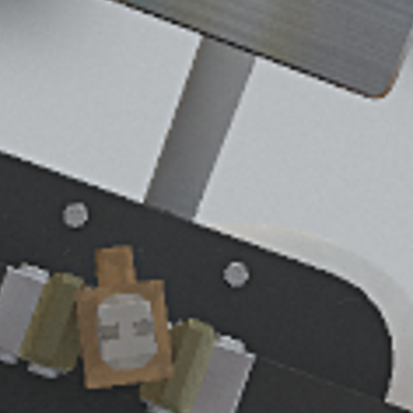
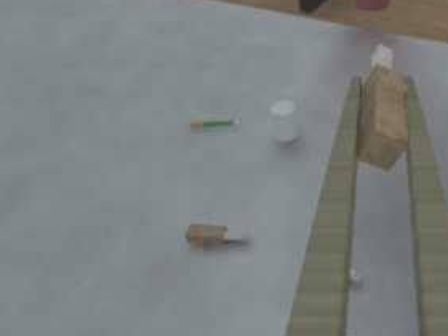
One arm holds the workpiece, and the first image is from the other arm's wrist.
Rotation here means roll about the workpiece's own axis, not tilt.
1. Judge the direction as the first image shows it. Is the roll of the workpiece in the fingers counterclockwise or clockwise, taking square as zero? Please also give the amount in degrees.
27° counterclockwise

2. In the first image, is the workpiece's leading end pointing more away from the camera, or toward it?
toward

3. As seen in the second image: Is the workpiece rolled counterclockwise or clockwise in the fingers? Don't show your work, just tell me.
clockwise

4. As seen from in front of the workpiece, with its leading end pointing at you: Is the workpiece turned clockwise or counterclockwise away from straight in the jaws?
counterclockwise
